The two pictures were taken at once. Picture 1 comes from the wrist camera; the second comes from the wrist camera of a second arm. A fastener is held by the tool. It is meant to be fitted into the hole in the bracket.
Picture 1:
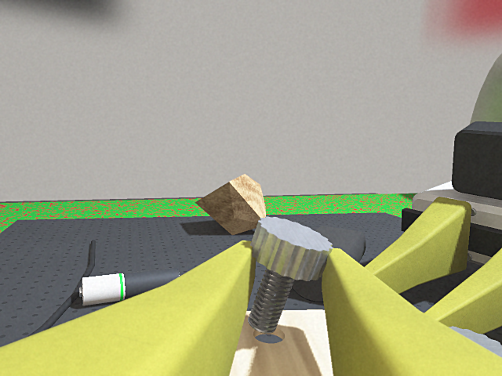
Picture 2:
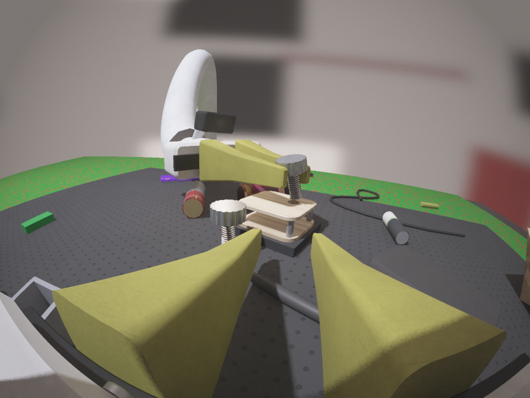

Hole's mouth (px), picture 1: (269, 334)
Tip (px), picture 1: (261, 324)
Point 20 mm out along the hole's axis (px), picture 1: (272, 276)
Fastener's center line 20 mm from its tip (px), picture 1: (281, 270)
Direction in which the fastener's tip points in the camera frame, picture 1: [-0.31, 0.93, 0.21]
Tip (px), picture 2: (296, 197)
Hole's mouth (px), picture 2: (293, 202)
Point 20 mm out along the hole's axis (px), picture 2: (296, 178)
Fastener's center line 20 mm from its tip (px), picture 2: (293, 174)
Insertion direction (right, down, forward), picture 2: [-0.06, 0.95, 0.32]
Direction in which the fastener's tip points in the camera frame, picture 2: [0.18, 0.88, 0.44]
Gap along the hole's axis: 3 mm
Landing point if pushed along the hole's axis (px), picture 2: (295, 201)
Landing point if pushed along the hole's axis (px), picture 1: (260, 334)
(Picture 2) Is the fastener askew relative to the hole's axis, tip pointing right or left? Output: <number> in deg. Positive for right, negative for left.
12
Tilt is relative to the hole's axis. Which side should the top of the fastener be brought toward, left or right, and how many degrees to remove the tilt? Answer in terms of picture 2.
Right, 12°
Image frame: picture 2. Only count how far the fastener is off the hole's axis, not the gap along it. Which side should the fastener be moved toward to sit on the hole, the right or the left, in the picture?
left
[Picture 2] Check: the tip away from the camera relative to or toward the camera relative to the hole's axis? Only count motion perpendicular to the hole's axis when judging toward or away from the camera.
Away
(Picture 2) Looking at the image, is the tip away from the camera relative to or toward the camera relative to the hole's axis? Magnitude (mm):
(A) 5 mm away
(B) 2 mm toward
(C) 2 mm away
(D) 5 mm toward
C
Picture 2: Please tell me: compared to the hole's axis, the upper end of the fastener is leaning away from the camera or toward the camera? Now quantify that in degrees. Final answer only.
11° toward
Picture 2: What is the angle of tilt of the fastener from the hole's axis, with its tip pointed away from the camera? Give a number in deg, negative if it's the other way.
11
